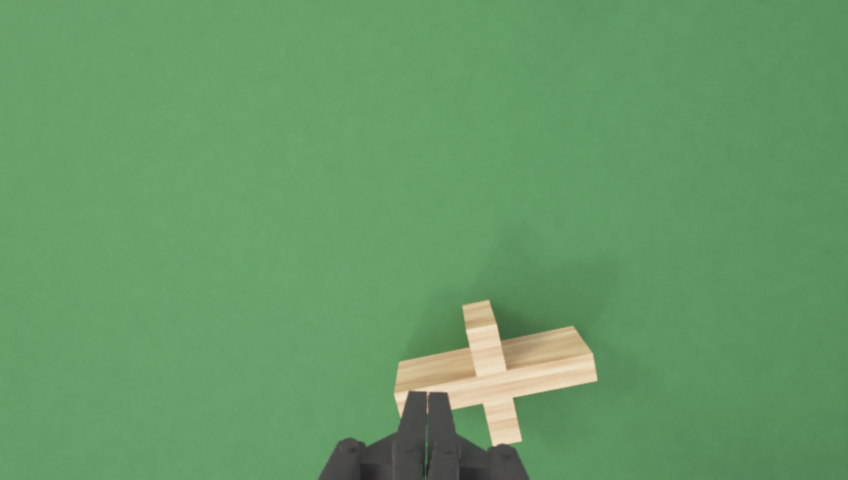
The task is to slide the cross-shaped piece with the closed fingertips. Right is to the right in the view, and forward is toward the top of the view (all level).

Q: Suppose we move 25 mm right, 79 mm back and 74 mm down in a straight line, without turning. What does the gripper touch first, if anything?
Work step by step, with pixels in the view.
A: Path of the gripper's tip: (427, 415) to (476, 467)
Height above the table: 100 mm to 26 mm
Nothing is in the way.
Answer: Nothing
